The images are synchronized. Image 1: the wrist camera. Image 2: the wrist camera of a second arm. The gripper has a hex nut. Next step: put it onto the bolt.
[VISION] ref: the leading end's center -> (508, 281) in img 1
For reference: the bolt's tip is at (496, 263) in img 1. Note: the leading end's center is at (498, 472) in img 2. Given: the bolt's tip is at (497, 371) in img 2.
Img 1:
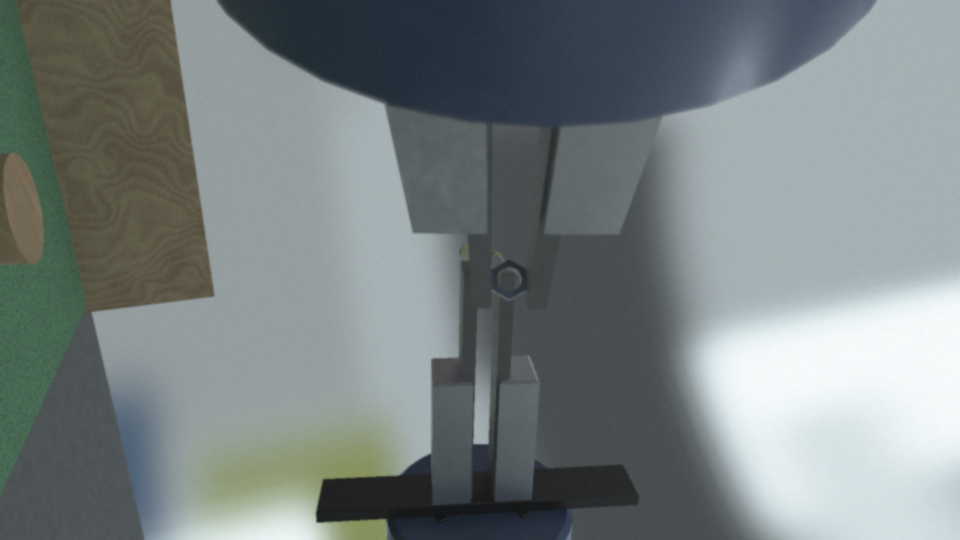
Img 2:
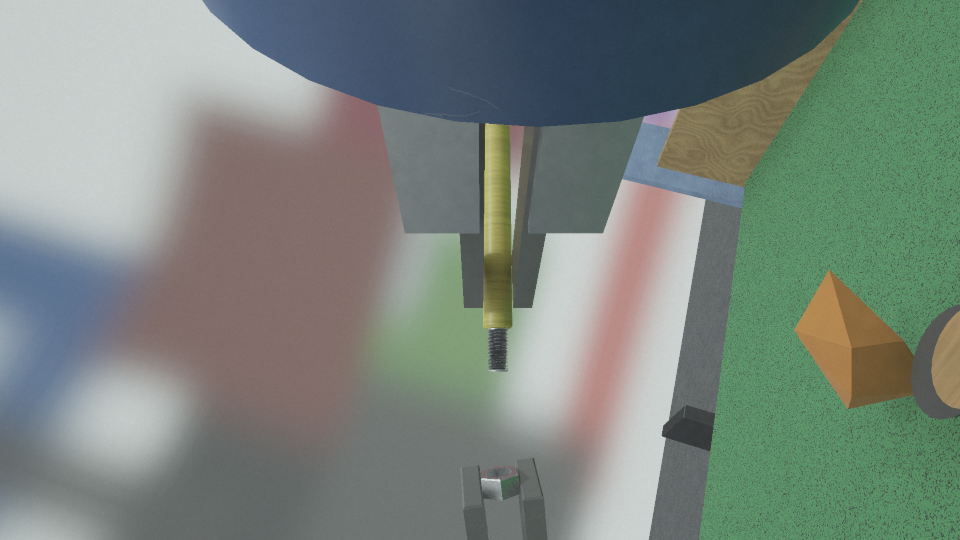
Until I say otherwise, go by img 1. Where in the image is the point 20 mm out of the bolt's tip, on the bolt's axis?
(505, 267)

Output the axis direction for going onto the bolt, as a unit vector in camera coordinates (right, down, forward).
[-0.11, -0.08, 0.99]

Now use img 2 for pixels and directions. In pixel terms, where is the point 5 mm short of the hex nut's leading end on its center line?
(501, 491)

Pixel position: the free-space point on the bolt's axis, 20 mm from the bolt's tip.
(498, 447)

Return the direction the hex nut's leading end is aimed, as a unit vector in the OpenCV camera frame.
[-0.12, -0.99, -0.01]

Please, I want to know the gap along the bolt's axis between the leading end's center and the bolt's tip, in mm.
25.9 mm

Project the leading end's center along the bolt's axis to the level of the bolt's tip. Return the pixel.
(498, 371)

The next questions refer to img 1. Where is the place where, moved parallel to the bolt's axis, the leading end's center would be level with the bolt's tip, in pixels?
(496, 274)

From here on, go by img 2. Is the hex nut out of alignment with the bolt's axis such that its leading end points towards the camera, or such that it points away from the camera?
Towards

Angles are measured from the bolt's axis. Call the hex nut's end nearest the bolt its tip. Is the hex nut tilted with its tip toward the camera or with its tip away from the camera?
It's tilted 13° with its tip toward the camera.

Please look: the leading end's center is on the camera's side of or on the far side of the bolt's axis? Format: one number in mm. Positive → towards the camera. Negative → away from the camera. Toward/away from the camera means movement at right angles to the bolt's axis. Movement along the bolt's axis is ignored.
3.5

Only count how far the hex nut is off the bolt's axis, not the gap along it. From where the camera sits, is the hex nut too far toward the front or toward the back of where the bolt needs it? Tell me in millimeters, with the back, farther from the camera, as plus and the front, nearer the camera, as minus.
-3.5 mm

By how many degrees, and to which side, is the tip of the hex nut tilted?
6° to the left

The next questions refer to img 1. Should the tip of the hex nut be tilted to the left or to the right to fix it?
The tip should be tilted to the left.

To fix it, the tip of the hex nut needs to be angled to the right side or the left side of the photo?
It needs to be angled to the left side.

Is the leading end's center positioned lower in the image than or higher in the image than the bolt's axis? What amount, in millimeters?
Lower, 3.5 mm
